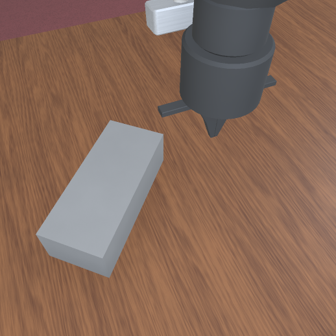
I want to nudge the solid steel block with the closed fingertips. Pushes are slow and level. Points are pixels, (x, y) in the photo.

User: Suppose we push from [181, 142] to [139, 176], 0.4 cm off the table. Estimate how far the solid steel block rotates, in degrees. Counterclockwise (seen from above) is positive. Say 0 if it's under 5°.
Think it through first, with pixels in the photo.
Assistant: In the photo, it goes mostly left.
The center of mass is at [109, 191]. Projected to the push's height, it's at [111, 200].
The push's line passes through the center of mass.
Pushing left, through the center of mass, slides it with almost no turn.
Answer: 0
